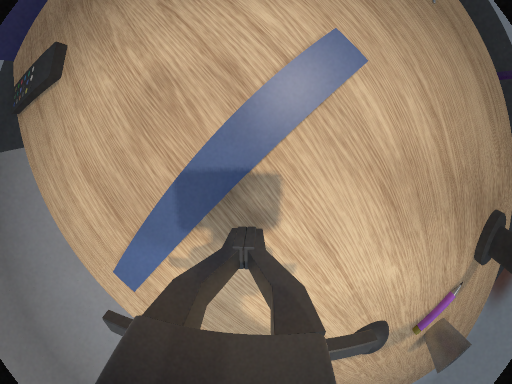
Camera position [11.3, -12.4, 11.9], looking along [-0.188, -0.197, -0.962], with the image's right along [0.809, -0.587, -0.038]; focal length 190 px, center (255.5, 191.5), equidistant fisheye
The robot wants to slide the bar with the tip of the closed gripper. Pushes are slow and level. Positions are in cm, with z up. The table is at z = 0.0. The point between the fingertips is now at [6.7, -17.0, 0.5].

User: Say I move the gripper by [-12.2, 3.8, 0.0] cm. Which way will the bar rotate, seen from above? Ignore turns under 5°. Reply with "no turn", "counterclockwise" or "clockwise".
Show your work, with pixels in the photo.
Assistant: The push goes from [247, 236] to [123, 263].
In the photo, it goes mostly left.
The center of mass is at [201, 186].
The push's line passes below the center of mass.
Pushing left, below the center of mass, turns it clockwise.
Answer: clockwise

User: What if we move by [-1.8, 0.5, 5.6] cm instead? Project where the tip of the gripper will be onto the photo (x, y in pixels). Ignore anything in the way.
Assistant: [201, 301]

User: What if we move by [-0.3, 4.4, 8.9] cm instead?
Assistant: [104, 276]
